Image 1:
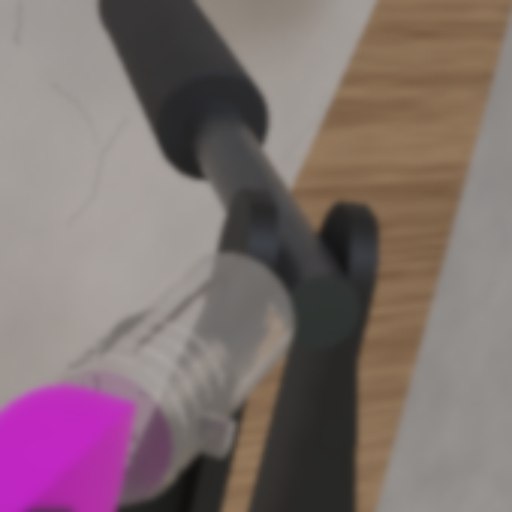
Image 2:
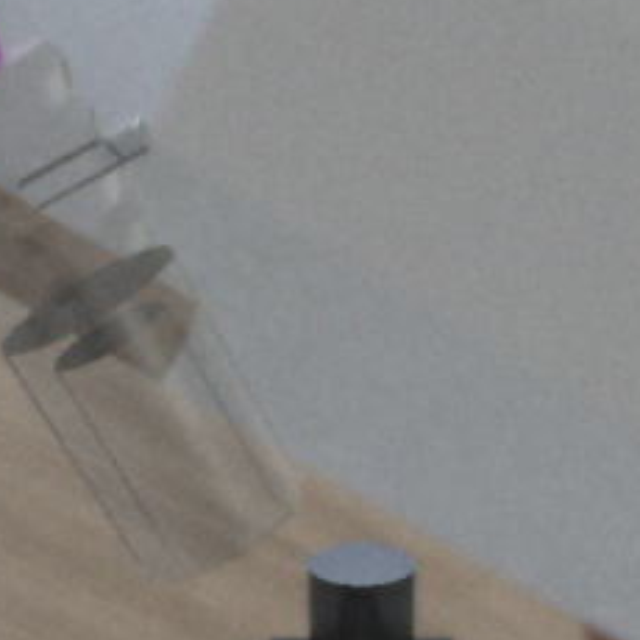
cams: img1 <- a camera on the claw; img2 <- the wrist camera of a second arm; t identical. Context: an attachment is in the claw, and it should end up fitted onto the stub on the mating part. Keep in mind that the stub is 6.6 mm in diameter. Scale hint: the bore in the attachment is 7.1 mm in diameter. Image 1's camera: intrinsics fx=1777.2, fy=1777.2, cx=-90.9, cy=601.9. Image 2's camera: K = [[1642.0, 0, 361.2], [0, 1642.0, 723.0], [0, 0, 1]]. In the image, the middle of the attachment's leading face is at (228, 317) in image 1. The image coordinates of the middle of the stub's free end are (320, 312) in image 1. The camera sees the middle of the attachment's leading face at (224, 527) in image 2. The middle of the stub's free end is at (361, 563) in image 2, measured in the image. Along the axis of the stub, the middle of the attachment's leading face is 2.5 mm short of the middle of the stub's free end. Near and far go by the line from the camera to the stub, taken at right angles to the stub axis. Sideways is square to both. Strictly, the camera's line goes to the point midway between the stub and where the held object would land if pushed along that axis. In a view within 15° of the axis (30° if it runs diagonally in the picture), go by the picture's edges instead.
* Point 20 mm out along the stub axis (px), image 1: (372, 402)
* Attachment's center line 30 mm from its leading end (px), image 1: (93, 449)
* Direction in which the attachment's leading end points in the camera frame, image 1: [0.46, -0.44, 0.77]
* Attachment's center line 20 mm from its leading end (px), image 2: (42, 226)
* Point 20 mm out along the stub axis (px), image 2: (361, 226)
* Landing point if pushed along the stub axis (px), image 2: (225, 566)
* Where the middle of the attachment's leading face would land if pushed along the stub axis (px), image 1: (224, 306)
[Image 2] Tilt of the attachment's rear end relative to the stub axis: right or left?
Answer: Left
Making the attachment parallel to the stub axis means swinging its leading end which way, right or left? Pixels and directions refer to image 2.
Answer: Left
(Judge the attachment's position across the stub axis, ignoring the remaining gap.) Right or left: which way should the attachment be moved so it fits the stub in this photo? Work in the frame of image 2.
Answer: right
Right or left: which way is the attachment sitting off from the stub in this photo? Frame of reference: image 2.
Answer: left
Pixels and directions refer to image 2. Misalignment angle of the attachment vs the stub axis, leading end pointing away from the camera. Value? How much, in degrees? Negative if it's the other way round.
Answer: 2.8
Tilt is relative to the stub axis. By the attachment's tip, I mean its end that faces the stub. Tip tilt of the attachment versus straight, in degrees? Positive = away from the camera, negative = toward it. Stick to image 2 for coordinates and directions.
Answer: +2.8°
